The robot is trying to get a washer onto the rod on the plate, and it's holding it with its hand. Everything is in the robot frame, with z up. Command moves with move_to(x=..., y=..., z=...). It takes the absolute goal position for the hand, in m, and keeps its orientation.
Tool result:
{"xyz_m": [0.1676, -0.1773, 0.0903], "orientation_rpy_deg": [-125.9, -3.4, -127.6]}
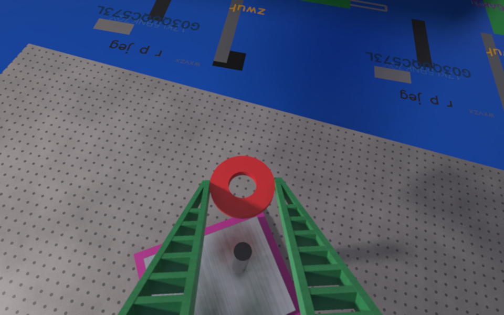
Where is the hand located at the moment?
[0.1676, -0.1773, 0.0903]

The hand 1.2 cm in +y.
move_to(x=0.1676, y=-0.1653, z=0.0903)
